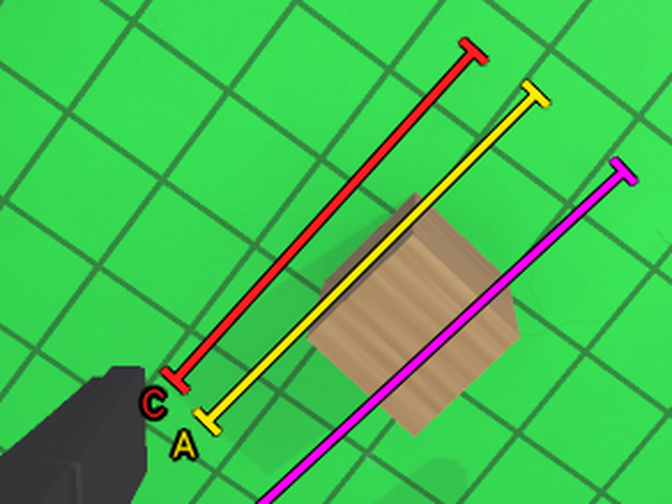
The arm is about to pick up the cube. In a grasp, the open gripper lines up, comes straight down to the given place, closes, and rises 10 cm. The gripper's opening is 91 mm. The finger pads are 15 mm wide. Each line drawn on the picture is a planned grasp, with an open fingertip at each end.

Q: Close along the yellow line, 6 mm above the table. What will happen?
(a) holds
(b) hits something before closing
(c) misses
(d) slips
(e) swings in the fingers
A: a
